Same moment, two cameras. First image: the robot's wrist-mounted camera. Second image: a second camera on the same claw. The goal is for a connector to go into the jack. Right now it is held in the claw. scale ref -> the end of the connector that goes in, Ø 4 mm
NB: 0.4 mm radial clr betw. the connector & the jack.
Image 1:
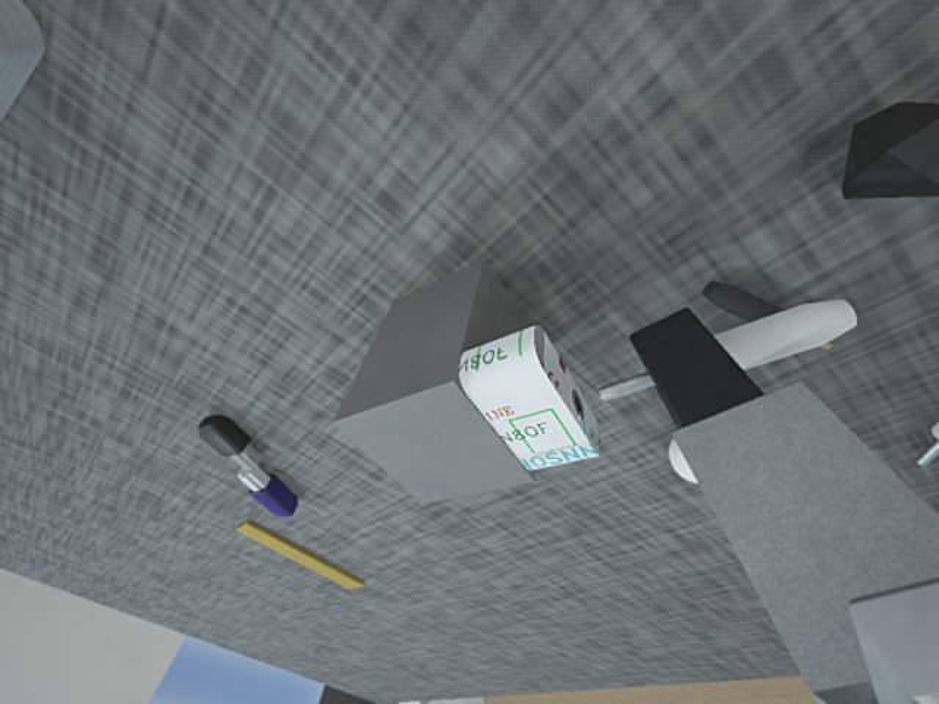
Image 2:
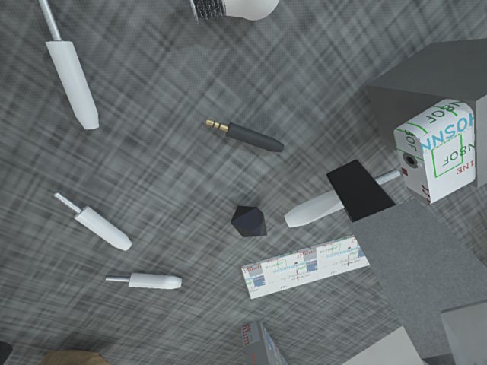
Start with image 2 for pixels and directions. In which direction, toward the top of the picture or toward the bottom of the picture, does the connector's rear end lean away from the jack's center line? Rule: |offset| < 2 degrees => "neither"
Up
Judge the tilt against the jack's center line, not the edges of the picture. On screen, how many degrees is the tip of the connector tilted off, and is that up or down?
6°, down
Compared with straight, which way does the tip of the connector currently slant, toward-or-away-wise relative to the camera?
Toward the camera
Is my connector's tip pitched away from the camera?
No.
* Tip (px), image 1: (599, 395)
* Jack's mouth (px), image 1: (578, 404)
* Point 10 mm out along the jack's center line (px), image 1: (613, 394)
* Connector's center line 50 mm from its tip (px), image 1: (808, 326)
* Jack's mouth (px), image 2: (410, 160)
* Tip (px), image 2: (398, 171)
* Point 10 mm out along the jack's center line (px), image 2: (390, 171)
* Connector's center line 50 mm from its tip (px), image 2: (300, 215)
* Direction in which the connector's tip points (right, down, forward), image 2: [0.87, -0.45, -0.21]
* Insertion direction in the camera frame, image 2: [0.84, -0.53, -0.13]
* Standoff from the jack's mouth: 6.8 mm
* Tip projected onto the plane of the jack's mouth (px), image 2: (412, 163)
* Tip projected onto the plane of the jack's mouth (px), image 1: (575, 402)
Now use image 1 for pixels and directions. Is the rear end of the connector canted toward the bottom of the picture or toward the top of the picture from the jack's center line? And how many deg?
Up, 3 degrees
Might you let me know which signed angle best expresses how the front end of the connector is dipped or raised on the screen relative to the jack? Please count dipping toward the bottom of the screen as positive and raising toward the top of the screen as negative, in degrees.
+3°
